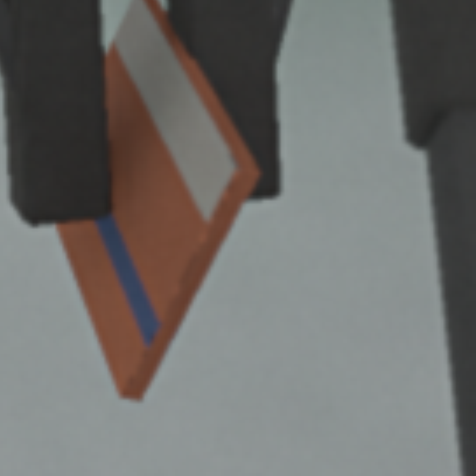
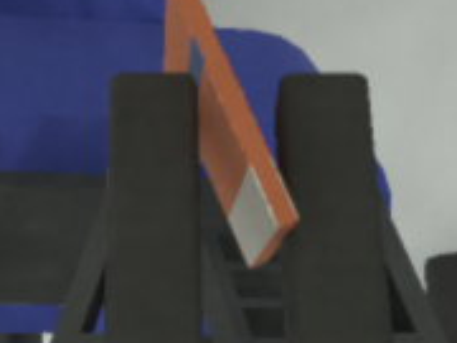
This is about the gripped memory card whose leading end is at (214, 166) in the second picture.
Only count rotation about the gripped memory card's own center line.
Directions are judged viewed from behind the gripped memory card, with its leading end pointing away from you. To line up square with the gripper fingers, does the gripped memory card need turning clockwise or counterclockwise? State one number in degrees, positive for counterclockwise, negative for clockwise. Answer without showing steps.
-23

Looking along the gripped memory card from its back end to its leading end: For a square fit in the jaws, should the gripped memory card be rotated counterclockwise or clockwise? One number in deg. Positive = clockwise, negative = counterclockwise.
23

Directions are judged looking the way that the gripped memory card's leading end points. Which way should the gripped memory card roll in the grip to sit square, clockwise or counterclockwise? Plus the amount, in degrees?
clockwise, 23 deg

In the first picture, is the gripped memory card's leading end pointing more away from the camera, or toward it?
toward

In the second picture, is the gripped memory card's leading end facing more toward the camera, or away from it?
away
